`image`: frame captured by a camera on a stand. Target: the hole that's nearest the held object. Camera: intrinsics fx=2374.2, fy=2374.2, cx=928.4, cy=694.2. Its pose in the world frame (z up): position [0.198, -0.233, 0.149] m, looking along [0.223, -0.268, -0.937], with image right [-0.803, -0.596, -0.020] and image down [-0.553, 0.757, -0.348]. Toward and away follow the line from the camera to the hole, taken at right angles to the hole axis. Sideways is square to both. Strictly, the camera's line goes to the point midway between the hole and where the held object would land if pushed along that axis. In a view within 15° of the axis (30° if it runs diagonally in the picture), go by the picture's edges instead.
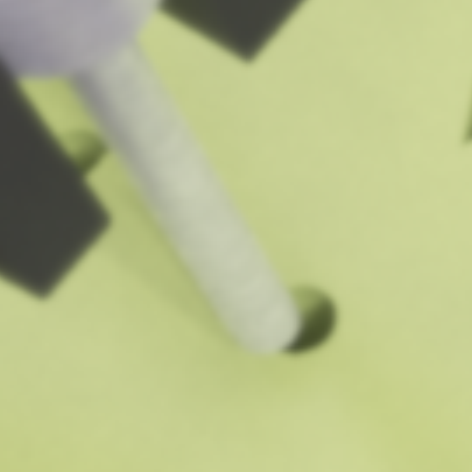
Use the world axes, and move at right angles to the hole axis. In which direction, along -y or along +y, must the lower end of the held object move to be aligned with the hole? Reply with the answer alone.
-y
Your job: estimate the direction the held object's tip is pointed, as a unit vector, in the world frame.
[0.00, -0.03, -1.00]
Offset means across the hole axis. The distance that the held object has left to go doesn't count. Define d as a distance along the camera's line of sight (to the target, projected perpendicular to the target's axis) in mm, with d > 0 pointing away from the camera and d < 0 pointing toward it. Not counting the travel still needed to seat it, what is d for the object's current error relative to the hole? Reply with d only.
-1
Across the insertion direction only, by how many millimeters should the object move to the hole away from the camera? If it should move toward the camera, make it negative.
+1 mm
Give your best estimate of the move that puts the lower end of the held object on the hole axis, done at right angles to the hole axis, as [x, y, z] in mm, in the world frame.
[0.4, -2.8, 0.0]
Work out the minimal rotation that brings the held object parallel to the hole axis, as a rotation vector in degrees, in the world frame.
[1, 0, 0]
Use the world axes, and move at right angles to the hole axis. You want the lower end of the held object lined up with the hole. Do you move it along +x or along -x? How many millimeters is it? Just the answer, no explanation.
0 mm
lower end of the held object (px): (265, 323)
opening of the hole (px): (298, 319)
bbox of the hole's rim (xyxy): [259, 285, 338, 354]
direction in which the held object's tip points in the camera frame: [0.03, 0.33, 0.94]
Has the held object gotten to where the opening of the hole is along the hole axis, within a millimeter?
no
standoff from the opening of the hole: 4 mm
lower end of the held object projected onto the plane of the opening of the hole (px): (279, 347)
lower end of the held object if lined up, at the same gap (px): (285, 295)
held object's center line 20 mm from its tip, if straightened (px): (187, 185)
